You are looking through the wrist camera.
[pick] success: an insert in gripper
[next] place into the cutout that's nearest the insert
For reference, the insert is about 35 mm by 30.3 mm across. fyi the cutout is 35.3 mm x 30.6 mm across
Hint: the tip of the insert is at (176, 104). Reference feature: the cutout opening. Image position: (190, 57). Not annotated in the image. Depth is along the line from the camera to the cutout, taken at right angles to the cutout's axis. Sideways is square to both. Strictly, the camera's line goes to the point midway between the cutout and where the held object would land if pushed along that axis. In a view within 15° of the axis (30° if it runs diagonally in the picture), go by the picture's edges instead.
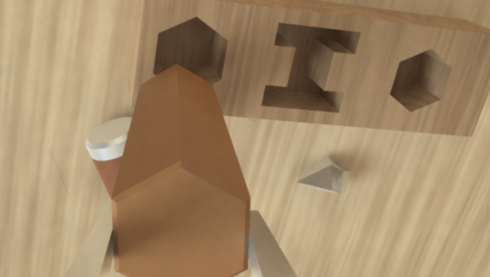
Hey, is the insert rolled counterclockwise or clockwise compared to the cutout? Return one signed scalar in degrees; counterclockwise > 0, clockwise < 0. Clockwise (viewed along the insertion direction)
8
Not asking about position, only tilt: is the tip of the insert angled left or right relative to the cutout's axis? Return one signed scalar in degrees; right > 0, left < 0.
4
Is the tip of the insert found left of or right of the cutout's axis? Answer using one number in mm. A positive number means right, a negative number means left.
-13.9
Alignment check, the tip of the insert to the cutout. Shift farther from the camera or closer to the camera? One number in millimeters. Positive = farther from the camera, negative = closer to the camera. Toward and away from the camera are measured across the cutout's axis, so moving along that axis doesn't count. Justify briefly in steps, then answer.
Tip at (176, 104), cutout at (190, 57)
Gap along the axis ≈ 11.3 mm
Pushed straight in, it lands at (173, 95)
Its miss has a component of 27.1 px farther from the camera
Scale that way ≈ 2.17 px/mm
Offset = 27.1 / 2.17 = 12.5 mm
=> -12.5
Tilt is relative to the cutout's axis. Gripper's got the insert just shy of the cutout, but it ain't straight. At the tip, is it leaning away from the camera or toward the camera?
Away
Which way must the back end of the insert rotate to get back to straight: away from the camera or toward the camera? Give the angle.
Away from the camera, 10°
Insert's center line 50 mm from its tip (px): (177, 137)
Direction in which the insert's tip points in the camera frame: [-0.01, -0.31, 0.95]
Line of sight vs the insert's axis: 13°
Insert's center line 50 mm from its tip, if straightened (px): (196, 154)
